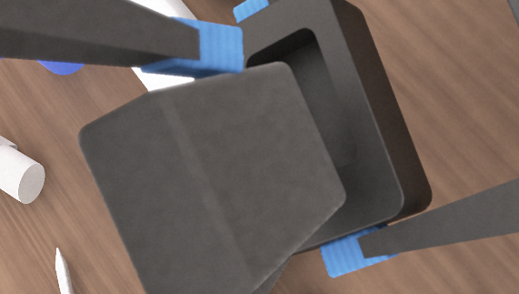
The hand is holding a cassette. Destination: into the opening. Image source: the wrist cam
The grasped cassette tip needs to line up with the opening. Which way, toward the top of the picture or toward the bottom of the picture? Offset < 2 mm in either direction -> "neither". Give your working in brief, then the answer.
Tip at [282, 145], opening at [299, 106]
Gap along the axis ≈ 14.0 mm
Pushed straight in, it lands at [307, 147]
Its miss has a component of 39.1 px toward the bottom of the picture
Scale that way ≈ 4.1 px/mm
Offset = 39.1 / 4.1 = 9.5 mm
Answer: up

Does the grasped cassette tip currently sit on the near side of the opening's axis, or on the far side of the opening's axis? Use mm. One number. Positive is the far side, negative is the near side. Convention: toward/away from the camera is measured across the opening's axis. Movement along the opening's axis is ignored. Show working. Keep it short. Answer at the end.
Tip at [282, 145], opening at [299, 106]
Gap along the axis ≈ 14.0 mm
Pushed straight in, it lands at [307, 147]
Its miss has a component of 13.8 px to the near side
Scale that way ≈ 3.73 px/mm
Offset = 13.8 / 3.73 = 3.7 mm
Answer: -3.7

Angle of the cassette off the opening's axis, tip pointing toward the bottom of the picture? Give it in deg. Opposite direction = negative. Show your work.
Tip at [282, 145]
50 mm back along its center line: [174, 203]
If it were straight, that would be at [147, 135]
The difference has a component of 62.7 px toward the bottom of the picture
At about 6.13 px/mm, that's 62.7 / 6.13 = 10.2 mm
Its tail end leans asin(10.2 / 50) = 12° that way, so its tip points toward the top of the picture
Answer: -12

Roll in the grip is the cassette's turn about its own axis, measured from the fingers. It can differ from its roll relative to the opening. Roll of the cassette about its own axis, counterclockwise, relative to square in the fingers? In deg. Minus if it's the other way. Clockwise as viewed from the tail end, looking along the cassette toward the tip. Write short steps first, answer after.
Across its tip, its midline runs from [253, 81] to [310, 209]
Square in the fingers, that would run from [274, 74] to [289, 213]
So it's rolled about 19° counterclockwise
Answer: 19

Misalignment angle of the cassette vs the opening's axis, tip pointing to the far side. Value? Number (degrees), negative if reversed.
7

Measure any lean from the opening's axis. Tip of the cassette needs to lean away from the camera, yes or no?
No

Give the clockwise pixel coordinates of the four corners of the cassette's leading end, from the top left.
[223, 95], [284, 65], [343, 197], [279, 221]

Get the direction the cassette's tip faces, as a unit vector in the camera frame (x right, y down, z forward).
[0.42, -0.22, 0.88]
